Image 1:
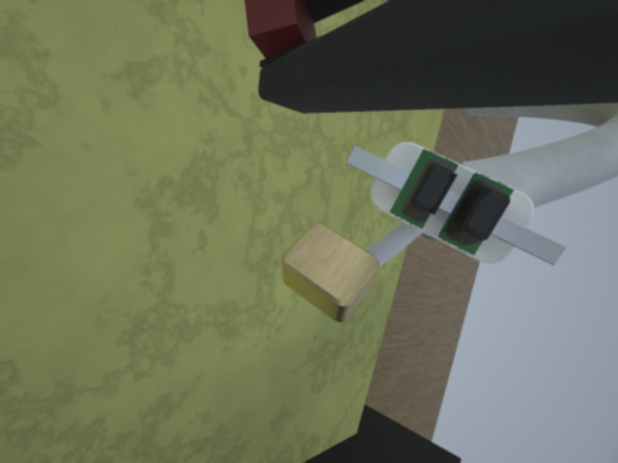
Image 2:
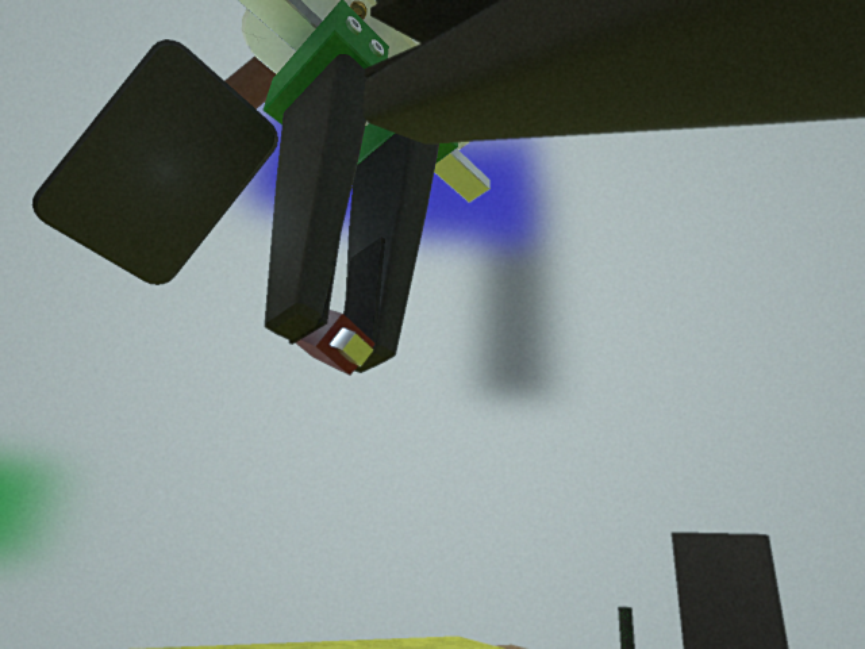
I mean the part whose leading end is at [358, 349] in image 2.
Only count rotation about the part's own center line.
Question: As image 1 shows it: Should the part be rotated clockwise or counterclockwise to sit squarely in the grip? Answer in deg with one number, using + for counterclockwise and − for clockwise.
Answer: -13.4
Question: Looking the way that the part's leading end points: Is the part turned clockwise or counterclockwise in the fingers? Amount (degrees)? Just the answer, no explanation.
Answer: 13.4 degrees counterclockwise
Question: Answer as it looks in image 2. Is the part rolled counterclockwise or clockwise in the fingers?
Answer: Clockwise
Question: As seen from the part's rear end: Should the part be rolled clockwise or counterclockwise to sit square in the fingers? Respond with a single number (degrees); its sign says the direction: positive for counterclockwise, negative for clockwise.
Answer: -13.4
